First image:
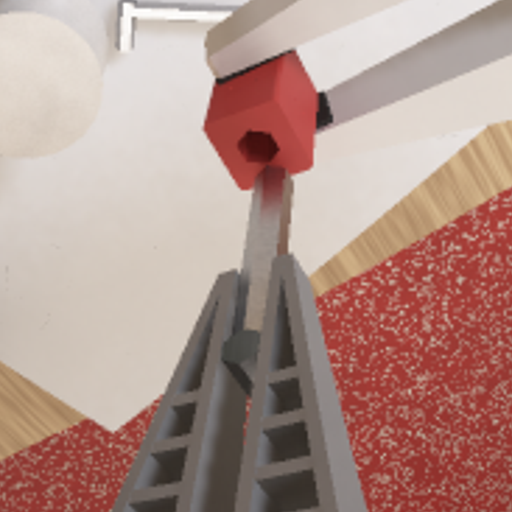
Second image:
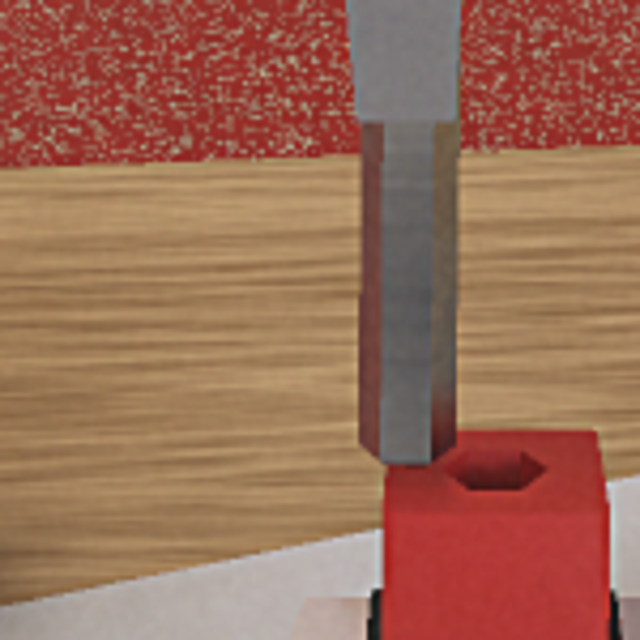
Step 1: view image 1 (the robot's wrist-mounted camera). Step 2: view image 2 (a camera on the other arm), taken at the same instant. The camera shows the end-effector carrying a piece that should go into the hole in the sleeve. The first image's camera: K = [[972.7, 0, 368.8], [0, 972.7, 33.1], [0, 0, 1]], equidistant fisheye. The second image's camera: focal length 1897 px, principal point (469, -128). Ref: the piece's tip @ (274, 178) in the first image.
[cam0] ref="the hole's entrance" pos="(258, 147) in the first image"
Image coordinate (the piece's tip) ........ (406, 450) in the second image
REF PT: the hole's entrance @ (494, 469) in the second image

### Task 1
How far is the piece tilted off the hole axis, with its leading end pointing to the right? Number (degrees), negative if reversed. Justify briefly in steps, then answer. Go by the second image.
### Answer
Leading end at (406, 450)
20 mm back along its center line: (409, 187)
If it were straight, that would be at (406, 187)
The difference has a component of 3.4 px to the right
At about 13.74 px/mm, that's 3.4 / 13.74 = 0.2 mm
Its rear end leans asin(0.2 / 20) = 1° that way, so its leading end points to the left
=> -1
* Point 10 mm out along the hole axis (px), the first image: (252, 181)
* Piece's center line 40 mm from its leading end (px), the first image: (255, 337)
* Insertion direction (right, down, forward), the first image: [0.00, -0.49, 0.87]
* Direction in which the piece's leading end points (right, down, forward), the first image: [-0.01, -0.47, 0.88]
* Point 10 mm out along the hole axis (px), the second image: (495, 339)
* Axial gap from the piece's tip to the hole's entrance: 1.6 mm
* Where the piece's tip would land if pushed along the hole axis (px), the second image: (406, 470)
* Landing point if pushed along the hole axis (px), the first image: (275, 173)
